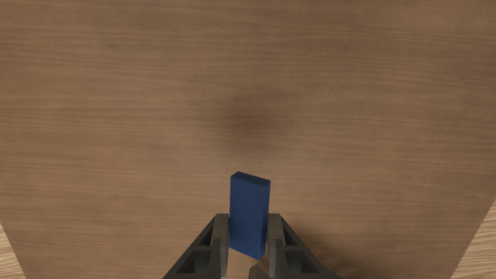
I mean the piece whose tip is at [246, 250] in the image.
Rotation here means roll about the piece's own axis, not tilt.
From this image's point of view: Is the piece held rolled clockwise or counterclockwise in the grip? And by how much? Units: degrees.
clockwise, 30°
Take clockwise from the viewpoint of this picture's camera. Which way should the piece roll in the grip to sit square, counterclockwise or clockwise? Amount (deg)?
counterclockwise, 30°
